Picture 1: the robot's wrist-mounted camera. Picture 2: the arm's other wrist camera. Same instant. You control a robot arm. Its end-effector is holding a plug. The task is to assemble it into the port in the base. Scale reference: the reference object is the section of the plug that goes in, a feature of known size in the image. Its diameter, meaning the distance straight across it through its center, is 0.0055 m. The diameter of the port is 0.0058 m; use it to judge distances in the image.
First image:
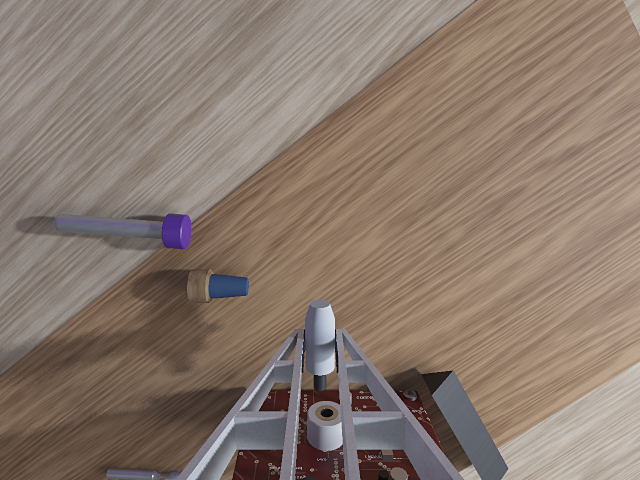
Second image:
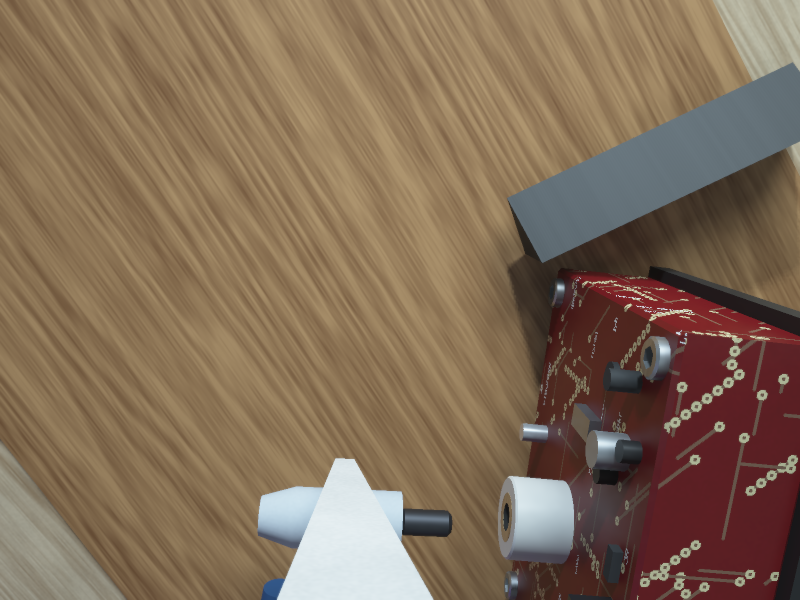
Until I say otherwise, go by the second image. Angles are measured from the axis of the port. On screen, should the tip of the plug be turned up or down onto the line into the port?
down
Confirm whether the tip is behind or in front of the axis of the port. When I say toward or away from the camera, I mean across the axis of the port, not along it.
Behind
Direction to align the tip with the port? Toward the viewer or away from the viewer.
Toward
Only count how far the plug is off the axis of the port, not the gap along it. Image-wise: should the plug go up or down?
Up
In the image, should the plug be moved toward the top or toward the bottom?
Top
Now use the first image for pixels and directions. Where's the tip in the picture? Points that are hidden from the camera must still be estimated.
(320, 388)
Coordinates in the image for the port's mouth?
(326, 412)
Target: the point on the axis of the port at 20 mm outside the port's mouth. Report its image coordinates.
(328, 372)
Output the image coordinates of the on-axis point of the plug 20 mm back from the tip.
(320, 347)
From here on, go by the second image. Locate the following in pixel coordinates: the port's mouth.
(506, 516)
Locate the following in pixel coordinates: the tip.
(450, 523)
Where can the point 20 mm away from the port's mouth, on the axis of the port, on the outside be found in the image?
(413, 509)
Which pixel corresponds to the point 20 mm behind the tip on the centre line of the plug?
(357, 519)
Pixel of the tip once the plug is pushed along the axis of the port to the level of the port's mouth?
(503, 528)
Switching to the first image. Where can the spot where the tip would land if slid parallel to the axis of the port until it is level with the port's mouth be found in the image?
(319, 410)
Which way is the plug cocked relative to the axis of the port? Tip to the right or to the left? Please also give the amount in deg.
1° right
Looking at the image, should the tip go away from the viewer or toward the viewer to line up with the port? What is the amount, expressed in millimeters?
1.1 mm toward
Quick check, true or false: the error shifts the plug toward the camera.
False
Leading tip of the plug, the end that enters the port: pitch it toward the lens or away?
Toward the lens
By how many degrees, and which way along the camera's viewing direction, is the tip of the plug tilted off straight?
2° away from the camera
